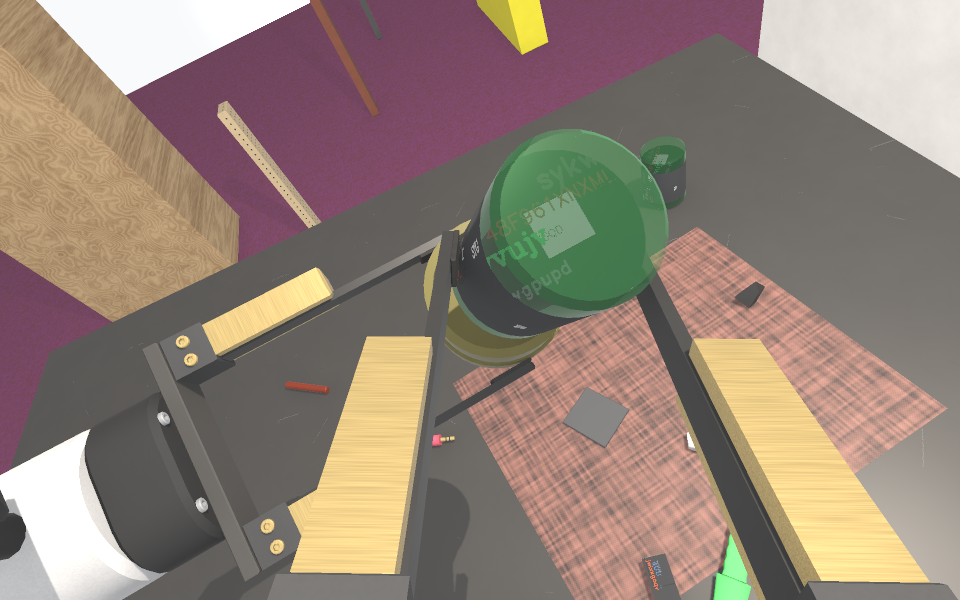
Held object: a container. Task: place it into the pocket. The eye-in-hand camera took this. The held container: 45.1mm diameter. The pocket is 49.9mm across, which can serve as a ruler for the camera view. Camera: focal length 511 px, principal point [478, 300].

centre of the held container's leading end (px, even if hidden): [512, 276]
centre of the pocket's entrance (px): [497, 284]
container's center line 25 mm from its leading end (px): [533, 258]
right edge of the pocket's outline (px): [561, 284]
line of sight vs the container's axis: 20°
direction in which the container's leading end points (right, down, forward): [-0.20, 0.17, 0.96]
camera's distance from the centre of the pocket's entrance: 19.7 cm

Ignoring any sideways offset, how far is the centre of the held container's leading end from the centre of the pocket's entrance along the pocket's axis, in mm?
Unclear when looking along the axis: about 8 to 29 mm. A look from the side would help.
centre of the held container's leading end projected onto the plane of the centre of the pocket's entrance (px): [510, 285]
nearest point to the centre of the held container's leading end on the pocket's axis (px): [497, 274]

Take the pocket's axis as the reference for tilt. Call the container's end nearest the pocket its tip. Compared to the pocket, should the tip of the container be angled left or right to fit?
Right.

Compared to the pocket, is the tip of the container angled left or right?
Left.

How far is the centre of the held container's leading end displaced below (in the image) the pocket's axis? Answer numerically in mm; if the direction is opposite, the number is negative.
+1

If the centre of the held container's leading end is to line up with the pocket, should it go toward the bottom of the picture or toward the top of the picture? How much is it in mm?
up, 1 mm

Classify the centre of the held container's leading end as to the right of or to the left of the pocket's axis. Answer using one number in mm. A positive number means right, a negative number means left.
+5

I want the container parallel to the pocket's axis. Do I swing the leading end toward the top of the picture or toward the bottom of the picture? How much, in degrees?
down, 1°
